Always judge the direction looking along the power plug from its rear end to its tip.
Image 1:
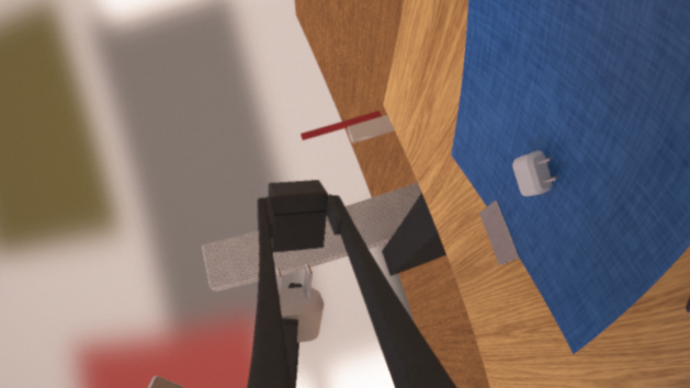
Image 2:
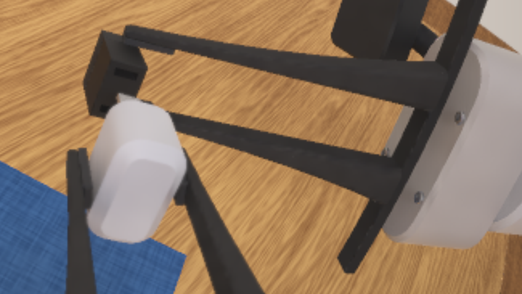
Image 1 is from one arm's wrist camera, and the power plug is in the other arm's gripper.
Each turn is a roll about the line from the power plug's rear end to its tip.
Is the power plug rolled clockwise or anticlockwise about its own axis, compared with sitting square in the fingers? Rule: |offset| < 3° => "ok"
Clockwise
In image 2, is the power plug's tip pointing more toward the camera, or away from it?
Away
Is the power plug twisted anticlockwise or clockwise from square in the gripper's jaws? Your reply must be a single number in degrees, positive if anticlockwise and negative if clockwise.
-17
